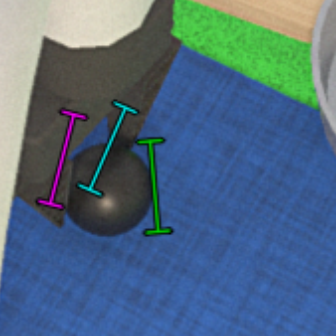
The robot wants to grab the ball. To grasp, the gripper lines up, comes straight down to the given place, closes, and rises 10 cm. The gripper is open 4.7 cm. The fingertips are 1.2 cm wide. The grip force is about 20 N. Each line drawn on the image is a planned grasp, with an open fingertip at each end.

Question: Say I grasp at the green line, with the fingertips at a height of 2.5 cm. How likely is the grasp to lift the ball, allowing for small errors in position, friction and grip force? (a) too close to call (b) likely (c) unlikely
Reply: c
